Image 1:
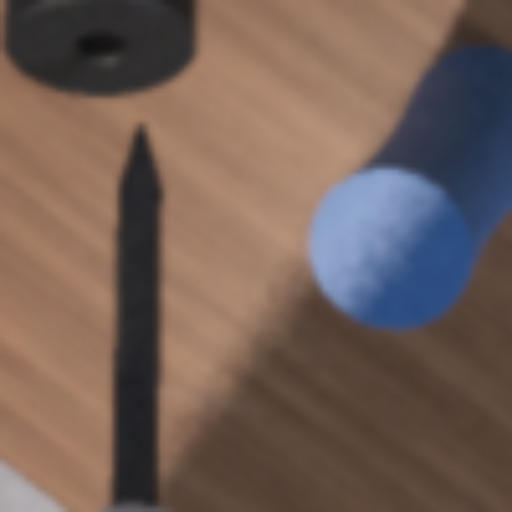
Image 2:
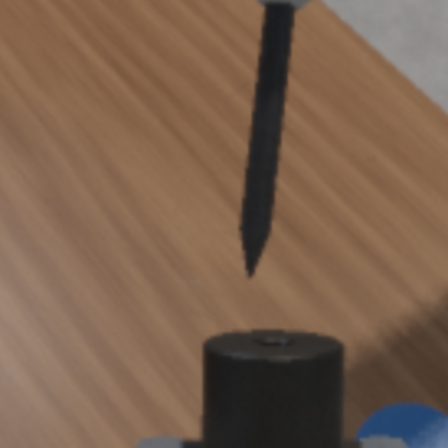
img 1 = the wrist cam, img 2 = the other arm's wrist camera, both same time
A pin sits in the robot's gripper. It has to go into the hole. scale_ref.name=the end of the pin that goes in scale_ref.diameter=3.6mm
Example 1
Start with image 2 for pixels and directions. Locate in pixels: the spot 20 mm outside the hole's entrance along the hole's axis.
[277, 164]
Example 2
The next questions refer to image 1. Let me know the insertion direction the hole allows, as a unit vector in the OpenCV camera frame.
[-0.01, -0.86, 0.51]
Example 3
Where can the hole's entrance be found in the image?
[100, 49]
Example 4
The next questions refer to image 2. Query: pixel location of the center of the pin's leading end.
[249, 278]
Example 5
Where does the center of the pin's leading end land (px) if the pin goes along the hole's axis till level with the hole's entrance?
[248, 338]
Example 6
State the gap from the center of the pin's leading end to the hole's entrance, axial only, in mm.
7.0 mm
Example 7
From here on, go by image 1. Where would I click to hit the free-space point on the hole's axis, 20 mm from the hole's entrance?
[98, 267]
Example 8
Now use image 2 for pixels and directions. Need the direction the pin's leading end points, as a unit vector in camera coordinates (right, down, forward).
[-0.11, 0.99, -0.12]
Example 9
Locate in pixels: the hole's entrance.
[274, 342]
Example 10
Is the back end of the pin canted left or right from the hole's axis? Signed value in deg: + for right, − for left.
5
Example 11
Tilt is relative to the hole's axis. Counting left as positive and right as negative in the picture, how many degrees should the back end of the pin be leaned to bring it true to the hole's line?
5°
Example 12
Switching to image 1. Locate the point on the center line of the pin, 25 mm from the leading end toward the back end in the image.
[135, 426]
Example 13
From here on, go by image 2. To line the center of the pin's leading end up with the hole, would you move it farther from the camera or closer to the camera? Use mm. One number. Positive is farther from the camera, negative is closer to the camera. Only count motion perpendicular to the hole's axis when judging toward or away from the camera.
-1.7
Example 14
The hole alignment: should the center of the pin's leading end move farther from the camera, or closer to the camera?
closer
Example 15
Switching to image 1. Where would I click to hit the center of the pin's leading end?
[141, 123]
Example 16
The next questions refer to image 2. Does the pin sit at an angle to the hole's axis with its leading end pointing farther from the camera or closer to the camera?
closer
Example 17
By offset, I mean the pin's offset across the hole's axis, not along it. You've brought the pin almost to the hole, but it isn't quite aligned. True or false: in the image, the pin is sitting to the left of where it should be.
True
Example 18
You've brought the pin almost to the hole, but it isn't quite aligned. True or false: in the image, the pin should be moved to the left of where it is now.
False
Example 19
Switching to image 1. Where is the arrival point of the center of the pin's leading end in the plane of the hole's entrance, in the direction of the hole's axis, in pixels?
[141, 50]
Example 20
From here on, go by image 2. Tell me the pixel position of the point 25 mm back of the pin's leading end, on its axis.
[274, 61]
